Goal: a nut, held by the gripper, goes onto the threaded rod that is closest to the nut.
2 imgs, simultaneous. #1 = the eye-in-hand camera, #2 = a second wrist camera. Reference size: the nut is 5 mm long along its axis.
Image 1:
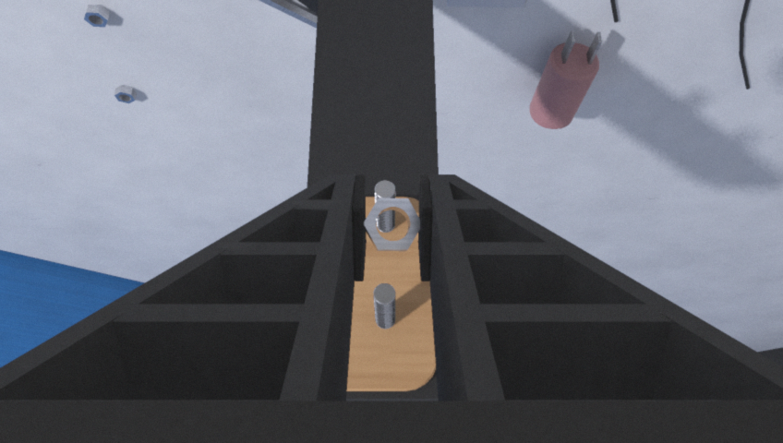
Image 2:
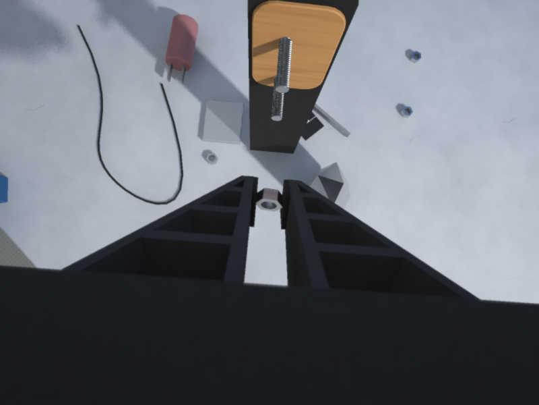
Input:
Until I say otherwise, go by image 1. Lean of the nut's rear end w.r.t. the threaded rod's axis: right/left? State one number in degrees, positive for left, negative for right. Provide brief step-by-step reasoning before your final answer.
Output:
Leading end at [391, 226]
10 mm back along its center line: [394, 221]
If it were straight, that would be at [391, 203]
The difference has a component of 3.1 px right
At about 5.58 px/mm, that's 3.1 / 5.58 = 0.6 mm
Its rear end leans asin(0.6 / 10) = 3° that way, so its leading end points left
Answer: -3
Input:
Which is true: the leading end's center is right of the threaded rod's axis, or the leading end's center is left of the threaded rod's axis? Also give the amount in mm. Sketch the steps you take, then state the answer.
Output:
Leading end at [391, 226], threaded rod at [384, 293]
Gap along the axis ≈ 46.9 mm
Pushed straight on, it lands at [391, 302]
Its miss has a component of 7.0 px right
Scale that way ≈ 3.87 px/mm
Offset = 7.0 / 3.87 = 1.8 mm
Answer: Right, 1.8 mm
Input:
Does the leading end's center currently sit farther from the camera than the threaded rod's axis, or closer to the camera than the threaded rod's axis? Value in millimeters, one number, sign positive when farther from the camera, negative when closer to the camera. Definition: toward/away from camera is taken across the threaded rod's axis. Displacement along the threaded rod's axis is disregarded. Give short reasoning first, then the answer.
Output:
Image 1: leading end at [391, 226], threaded rod at [384, 293]
Image 2: leading end at [270, 194], threaded rod at [282, 89]
Let g be the gap along the axis, d the offset away from image 1's camera, and s the offset to the right in image 1
s ≈ 1.8 mm
In image 1 it looks 12.9 mm out along the axis: 0.32 g + 0.95 d - 0.02 s = 12.9
In image 2 it looks 40.0 mm out along the axis: 0.88 g + 0.48 d - 0.02 s = 40.0
Solving: g = 46.6 mm, d = -2.1 mm
Answer: -2.1
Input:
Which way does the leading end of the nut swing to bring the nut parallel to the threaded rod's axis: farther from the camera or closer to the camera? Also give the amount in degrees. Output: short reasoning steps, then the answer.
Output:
Leading end at [391, 226]
10 mm back along its center line: [394, 221]
If it were straight, that would be at [391, 203]
The difference has a component of 16.5 px closer to the camera
At about 5.01 px/mm, that's 16.5 / 5.01 = 3.3 mm
Its rear end leans asin(3.3 / 10) = 19° that way, so its leading end points farther from the camera
Answer: Closer, 19 degrees
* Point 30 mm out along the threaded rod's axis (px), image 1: [383, 248]
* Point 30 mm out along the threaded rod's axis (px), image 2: [277, 156]
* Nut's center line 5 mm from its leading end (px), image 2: [268, 205]
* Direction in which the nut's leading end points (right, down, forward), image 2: [0.11, -0.88, 0.47]
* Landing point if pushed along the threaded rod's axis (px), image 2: [278, 86]
